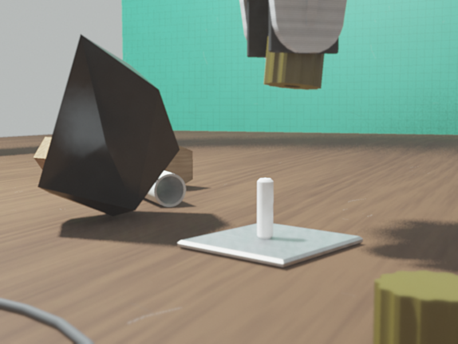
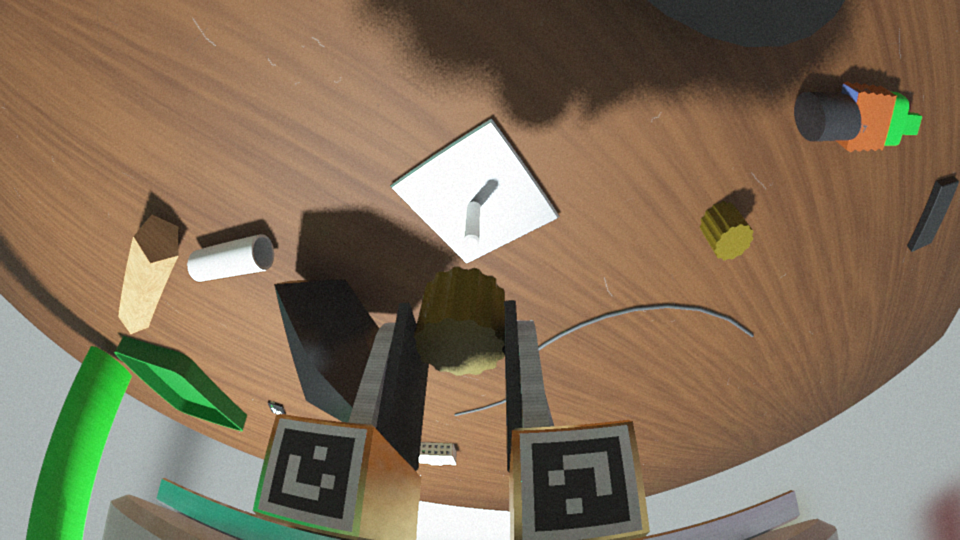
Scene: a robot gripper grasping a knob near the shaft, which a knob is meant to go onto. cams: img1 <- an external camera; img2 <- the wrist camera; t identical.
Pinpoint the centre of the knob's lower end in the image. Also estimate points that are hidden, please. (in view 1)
(292, 86)

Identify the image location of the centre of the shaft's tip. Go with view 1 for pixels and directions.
(265, 178)

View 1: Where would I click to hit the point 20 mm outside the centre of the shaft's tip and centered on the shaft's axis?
(265, 117)

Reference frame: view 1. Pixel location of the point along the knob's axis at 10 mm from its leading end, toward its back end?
(294, 55)

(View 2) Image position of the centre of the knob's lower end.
(464, 298)

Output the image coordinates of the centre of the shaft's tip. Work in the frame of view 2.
(471, 242)

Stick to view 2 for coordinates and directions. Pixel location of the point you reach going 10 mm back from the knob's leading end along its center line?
(460, 330)

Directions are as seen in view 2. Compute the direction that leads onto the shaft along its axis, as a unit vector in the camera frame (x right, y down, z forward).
[0.02, -0.71, 0.70]

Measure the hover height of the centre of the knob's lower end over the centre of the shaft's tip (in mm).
30

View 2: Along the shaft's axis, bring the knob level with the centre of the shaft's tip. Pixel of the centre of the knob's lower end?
(469, 219)

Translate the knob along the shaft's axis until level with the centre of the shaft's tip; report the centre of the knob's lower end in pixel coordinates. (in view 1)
(291, 177)

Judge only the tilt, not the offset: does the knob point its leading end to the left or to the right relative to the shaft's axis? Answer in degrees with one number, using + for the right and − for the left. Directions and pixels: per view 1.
-4.9

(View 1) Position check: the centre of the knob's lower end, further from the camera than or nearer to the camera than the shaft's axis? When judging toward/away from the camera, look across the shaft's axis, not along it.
Further

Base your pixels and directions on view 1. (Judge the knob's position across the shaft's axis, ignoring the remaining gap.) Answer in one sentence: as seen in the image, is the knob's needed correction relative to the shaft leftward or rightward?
Its needed correction is leftward.

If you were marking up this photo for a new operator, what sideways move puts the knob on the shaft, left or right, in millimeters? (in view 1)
Left, 9 mm

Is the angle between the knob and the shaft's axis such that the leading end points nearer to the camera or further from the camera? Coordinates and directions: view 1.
Nearer

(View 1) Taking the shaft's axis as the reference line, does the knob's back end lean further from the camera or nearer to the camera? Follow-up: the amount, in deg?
3.9° further
